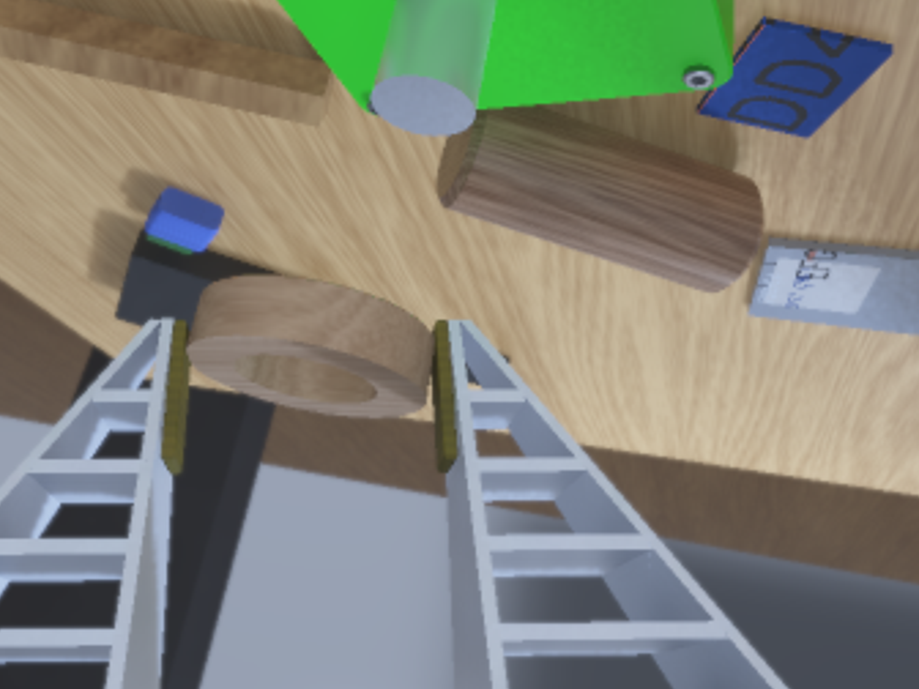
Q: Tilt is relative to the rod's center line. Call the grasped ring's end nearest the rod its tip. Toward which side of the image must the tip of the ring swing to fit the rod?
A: Right
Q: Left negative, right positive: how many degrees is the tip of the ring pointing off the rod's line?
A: -3°
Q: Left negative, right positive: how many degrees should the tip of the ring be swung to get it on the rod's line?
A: 3°
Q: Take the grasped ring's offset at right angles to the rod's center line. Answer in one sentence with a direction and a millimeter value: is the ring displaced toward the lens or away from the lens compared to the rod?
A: It is displaced 6 mm away from the lens.
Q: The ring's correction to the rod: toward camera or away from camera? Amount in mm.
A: Toward camera, 6 mm.
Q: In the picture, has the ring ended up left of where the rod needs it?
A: Yes
